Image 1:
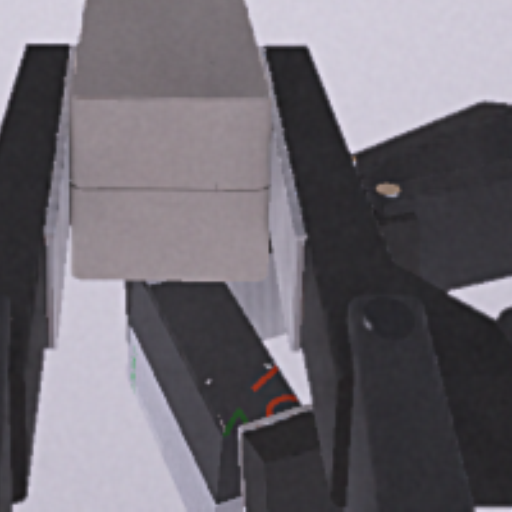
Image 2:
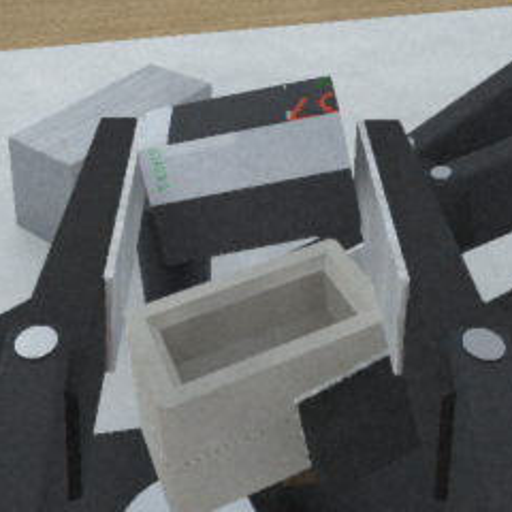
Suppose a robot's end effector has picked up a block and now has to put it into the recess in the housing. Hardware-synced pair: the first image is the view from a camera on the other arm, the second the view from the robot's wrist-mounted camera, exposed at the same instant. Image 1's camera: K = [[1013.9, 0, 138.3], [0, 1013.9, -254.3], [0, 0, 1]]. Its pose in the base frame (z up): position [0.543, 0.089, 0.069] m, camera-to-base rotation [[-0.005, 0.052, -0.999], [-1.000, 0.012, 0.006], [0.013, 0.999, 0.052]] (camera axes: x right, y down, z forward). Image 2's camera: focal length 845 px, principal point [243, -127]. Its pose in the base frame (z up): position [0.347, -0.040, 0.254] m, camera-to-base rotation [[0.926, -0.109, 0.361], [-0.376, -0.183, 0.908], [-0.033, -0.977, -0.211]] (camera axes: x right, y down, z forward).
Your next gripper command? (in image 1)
Swing the block's rear end 3° to the right and 6° nearer to the camera, pivoting on its leading end. Turn it 22° anticlockwise, as seen from its rear end. Shift the block 7 mm to the left. Then push it straight in.

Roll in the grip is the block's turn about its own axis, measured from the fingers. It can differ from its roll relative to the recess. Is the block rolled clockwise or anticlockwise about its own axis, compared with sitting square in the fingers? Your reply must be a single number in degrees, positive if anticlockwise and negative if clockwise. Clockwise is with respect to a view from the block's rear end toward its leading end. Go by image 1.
0
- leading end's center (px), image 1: [213, 330]
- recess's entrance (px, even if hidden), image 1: [165, 183]
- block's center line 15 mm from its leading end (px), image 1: [206, 414]
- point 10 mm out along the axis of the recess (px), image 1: [164, 246]
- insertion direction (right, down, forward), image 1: [0.01, -0.99, -0.11]
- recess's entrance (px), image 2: [257, 313]
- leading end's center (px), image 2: [263, 225]
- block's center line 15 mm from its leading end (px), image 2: [245, 146]
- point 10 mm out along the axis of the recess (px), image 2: [252, 266]
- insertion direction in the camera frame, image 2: [0.09, 0.97, 0.21]
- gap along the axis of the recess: 23 mm
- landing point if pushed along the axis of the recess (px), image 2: [275, 339]
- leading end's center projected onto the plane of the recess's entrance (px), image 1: [215, 184]

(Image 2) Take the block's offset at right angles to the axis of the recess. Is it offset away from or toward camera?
Toward

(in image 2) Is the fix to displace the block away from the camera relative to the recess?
Yes

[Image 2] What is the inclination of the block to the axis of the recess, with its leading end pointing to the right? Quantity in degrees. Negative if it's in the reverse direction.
6

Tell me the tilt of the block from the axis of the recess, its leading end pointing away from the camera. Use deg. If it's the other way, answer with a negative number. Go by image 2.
-1

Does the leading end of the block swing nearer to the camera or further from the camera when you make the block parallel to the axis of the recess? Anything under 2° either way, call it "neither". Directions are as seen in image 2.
neither
